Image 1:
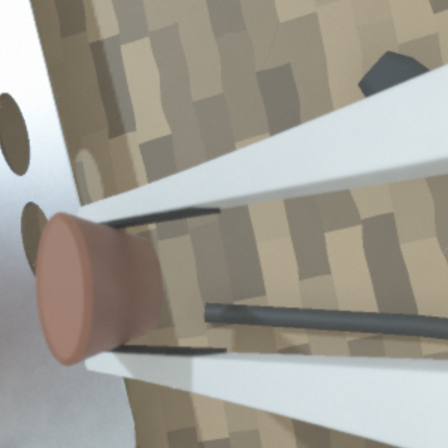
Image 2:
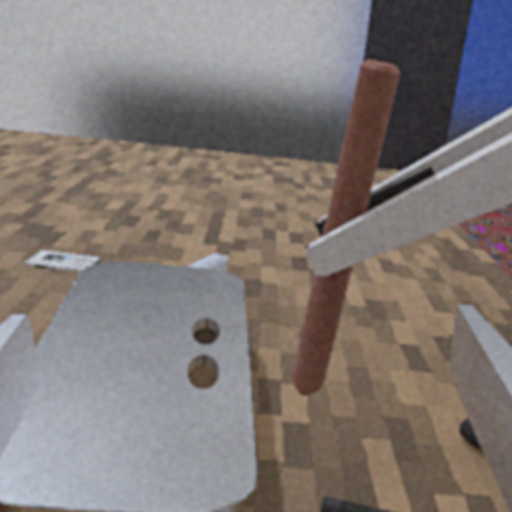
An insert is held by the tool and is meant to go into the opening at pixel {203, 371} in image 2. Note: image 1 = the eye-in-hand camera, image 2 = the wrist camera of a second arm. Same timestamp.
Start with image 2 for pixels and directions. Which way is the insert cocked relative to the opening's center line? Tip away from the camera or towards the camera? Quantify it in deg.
1 degree away
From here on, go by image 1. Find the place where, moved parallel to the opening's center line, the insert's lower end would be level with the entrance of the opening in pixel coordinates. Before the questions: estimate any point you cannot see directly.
[152, 285]
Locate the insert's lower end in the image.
[144, 285]
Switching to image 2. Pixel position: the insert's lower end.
[308, 378]
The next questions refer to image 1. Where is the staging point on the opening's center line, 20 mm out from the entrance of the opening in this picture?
[10, 241]
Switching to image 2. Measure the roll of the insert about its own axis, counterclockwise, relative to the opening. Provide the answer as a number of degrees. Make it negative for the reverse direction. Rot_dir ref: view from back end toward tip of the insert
-11
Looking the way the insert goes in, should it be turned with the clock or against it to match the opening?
Against it
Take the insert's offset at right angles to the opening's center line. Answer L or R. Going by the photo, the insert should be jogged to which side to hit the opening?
L
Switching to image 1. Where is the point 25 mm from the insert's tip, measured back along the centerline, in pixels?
[127, 286]
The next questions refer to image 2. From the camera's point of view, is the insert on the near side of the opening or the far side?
The near side.
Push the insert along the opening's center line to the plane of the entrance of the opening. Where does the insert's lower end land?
[304, 407]
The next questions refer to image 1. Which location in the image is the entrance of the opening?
[39, 244]
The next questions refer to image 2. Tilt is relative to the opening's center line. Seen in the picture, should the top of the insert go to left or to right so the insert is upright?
left
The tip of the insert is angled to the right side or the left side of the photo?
It is angled to the left side.
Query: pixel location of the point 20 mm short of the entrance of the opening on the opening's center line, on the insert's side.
[207, 308]
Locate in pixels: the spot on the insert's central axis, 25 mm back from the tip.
[327, 294]
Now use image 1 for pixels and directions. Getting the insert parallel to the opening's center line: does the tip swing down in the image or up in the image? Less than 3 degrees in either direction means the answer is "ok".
ok
